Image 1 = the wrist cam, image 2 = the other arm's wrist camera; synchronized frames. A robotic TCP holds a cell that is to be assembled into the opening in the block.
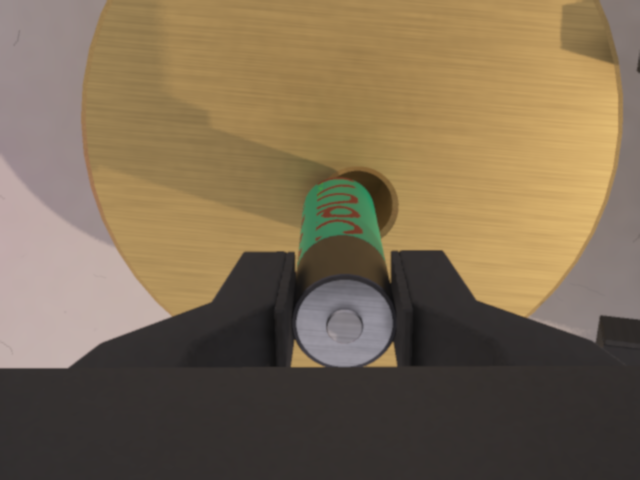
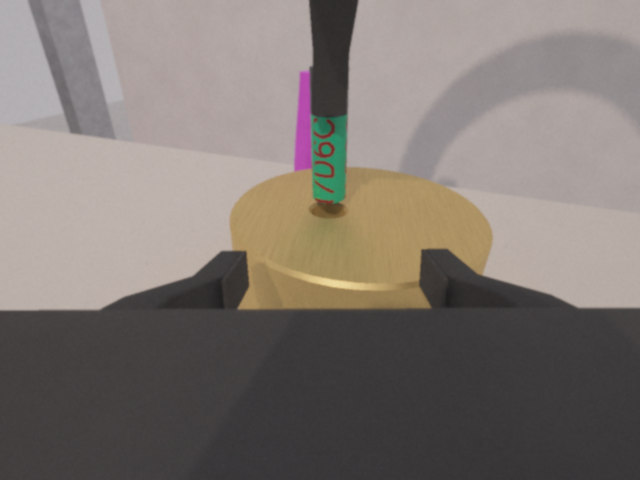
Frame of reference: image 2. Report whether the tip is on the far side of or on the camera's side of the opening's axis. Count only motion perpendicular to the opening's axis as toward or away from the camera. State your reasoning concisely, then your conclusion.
Image 2: tip at (329, 196), opening at (328, 209)
Image 1: tip at (338, 211), opening at (357, 207)
Let g be the gap along the axis, d the offset away from image 2's camera, and s the offset to the right in image 2
s ≈ 0.1 mm
In image 2 it looks 6.9 mm out along the axis: 0.9 g + 0.44 d = 6.9
In image 1 it looks -4.9 mm across the axis (right is positive): -0.99 d + 0.11 s = -4.9
Solving: g = 5.2 mm, d = 5.0 mm
Answer: far side

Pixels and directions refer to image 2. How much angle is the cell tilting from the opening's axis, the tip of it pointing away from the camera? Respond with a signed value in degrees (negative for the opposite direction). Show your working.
If it were straight, the cell would be seen about 66° from end-on
It's seen about 65° from end-on
Its rear end leans 66 - 65 = 1° towards the camera, so its tip points away from the camera
Answer: 1
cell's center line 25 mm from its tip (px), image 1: (340, 244)
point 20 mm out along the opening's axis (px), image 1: (359, 228)
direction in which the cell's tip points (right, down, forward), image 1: [0.01, -0.33, 0.94]
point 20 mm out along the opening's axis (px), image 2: (329, 174)
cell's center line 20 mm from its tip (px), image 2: (329, 161)
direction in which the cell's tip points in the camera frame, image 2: [0.01, 0.85, 0.53]
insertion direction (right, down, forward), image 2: [-0.03, 0.85, 0.52]
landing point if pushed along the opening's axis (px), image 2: (328, 205)
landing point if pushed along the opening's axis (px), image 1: (338, 206)

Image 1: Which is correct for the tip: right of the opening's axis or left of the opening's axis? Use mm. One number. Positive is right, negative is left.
-4.9

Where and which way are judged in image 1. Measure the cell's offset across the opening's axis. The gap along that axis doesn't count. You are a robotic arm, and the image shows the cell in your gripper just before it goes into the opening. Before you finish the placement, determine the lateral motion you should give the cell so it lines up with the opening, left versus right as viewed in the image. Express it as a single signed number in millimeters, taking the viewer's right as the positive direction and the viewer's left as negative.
+4.9 mm
